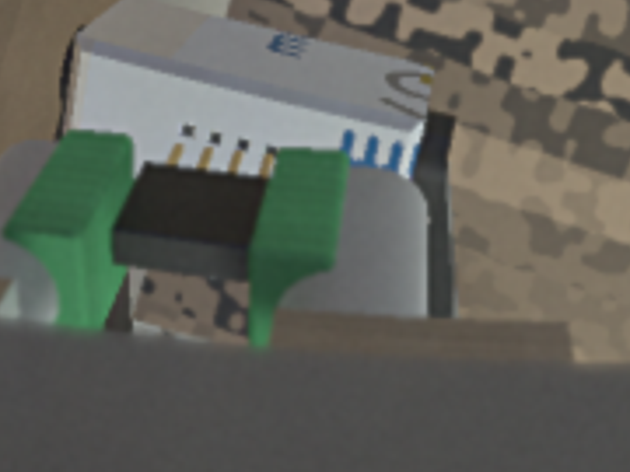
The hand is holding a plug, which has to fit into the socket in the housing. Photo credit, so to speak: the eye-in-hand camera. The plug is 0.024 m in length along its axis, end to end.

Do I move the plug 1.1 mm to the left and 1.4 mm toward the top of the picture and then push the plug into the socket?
Not yet. That move goes the wrong way. Swing the plug's rear end 4 deg to the left and 5 deg toward the top of the picture, pivoting on its tip. Turn it 6 deg clockwise, as seen from its rear end. Shift the plug 1.1 mm to the left and 1.4 mm toward the bottom of the picture. Then push it straight in.
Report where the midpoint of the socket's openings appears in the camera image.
(228, 141)
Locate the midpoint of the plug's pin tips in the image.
(223, 152)
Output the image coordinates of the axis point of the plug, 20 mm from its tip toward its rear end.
(191, 239)
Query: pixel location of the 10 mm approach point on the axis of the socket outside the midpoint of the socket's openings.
(208, 172)
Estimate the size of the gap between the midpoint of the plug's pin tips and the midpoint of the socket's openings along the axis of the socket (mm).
7.0 mm
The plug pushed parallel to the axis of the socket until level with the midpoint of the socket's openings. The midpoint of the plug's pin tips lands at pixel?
(236, 131)
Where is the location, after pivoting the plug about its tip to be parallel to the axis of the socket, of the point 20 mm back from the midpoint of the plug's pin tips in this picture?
(178, 225)
